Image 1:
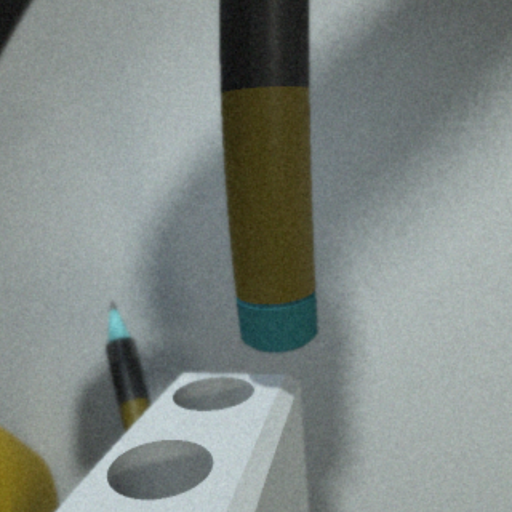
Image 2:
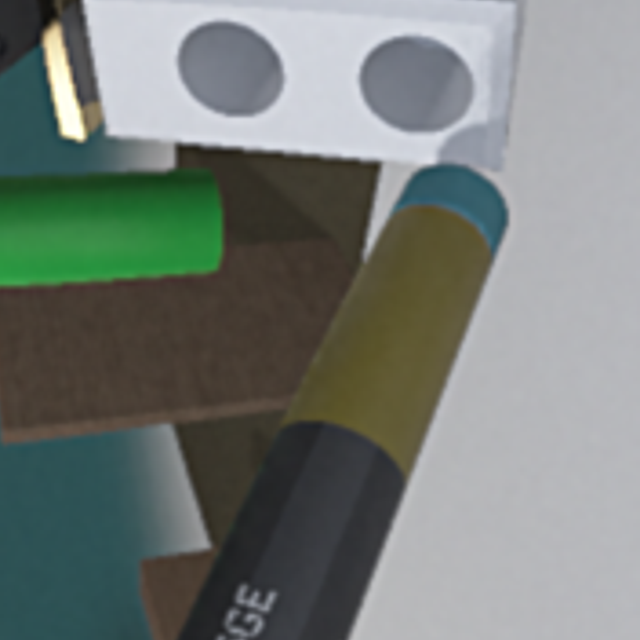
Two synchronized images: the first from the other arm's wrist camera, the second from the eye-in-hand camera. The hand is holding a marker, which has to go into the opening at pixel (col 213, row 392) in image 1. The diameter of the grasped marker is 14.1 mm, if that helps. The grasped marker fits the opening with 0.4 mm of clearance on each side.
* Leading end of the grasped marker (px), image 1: (279, 337)
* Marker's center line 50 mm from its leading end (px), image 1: (264, 46)
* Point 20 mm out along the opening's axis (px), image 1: (202, 281)
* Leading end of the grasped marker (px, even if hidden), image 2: (457, 204)
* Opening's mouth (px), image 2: (416, 86)
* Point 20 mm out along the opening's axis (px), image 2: (388, 183)
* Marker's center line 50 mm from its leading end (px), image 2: (313, 526)
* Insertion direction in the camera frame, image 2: [0.06, -0.66, 0.75]
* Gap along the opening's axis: 0.0083 m
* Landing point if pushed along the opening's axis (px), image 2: (465, 164)
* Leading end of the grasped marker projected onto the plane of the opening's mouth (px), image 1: (282, 379)
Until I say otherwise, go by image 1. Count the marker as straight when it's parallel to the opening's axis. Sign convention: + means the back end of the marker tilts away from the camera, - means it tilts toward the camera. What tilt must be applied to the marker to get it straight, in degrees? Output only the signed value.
+9
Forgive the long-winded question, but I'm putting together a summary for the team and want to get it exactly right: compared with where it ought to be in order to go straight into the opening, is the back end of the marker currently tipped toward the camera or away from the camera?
Toward
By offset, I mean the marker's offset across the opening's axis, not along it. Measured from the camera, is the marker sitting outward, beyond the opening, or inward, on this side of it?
Outward
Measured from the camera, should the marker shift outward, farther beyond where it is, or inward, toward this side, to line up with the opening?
Inward
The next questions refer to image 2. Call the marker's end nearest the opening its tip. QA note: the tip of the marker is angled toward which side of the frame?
Right
